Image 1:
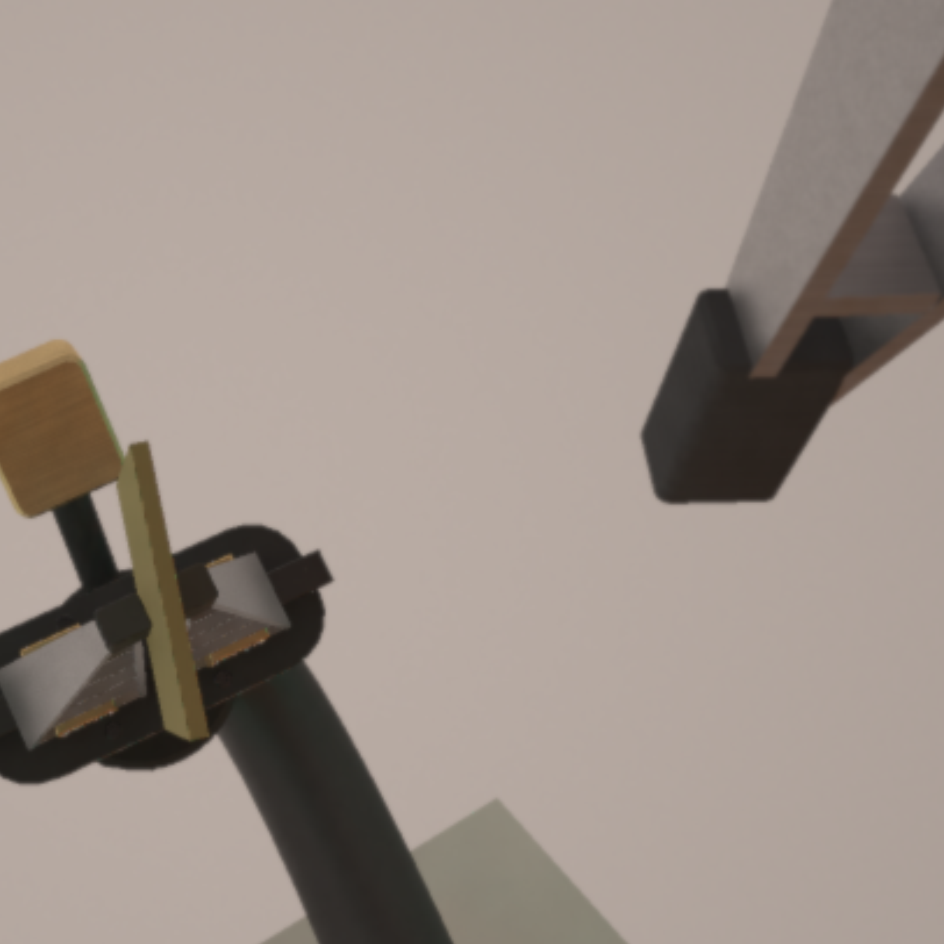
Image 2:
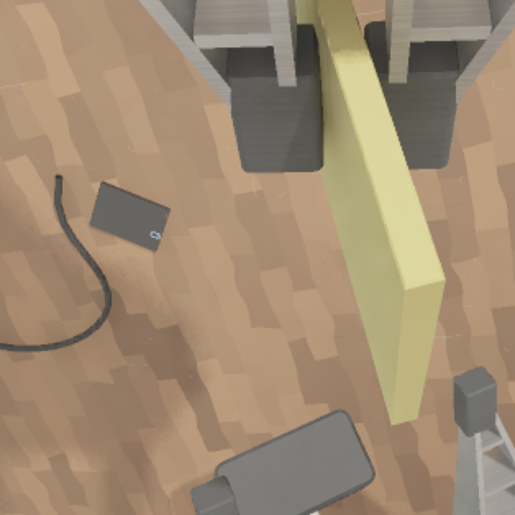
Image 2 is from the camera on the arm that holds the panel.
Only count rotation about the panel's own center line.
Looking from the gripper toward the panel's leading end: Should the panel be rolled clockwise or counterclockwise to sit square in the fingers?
Clockwise
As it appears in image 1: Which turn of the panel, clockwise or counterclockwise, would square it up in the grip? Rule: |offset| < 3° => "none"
Counterclockwise
